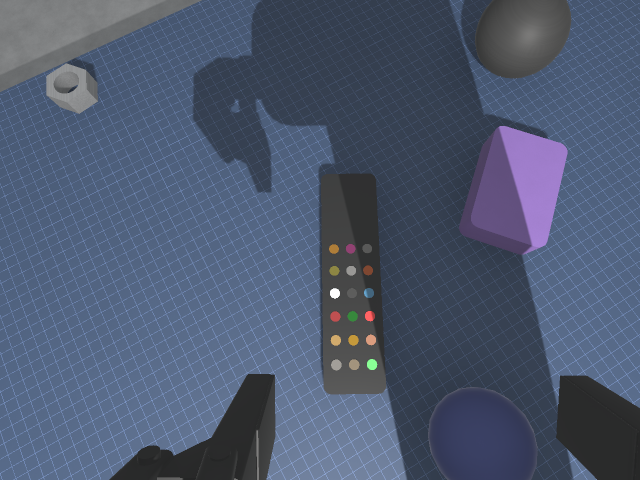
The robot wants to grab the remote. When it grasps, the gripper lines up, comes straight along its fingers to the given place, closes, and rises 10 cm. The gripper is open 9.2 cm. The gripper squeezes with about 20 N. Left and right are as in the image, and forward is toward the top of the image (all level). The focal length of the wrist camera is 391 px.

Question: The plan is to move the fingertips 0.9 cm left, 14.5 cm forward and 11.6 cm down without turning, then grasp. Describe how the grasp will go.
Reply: The fingers miss it, and close on air.

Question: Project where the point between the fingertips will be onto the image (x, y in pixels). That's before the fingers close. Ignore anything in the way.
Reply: [352, 157]

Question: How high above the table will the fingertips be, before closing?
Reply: 3.9 cm

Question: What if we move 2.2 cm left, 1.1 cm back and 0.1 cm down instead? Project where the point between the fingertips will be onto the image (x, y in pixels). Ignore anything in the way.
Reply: [349, 440]

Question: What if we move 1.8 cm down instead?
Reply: [404, 398]
